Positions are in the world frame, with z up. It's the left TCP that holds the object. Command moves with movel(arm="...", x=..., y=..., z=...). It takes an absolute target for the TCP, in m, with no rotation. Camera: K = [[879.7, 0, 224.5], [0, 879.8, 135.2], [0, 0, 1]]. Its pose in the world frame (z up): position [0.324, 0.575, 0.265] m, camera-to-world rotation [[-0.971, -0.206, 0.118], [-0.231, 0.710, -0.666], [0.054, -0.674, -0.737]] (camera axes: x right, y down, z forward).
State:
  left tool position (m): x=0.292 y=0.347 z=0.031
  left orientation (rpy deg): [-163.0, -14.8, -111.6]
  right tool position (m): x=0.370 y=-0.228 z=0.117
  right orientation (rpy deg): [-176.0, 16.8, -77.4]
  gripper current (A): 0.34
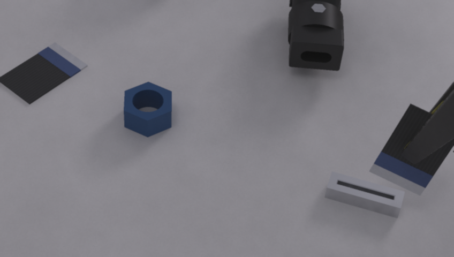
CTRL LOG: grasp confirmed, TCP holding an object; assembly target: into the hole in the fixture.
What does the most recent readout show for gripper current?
0.34 A

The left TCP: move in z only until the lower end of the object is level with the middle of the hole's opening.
movel(arm="left", x=0.292, y=0.347, z=0.022)
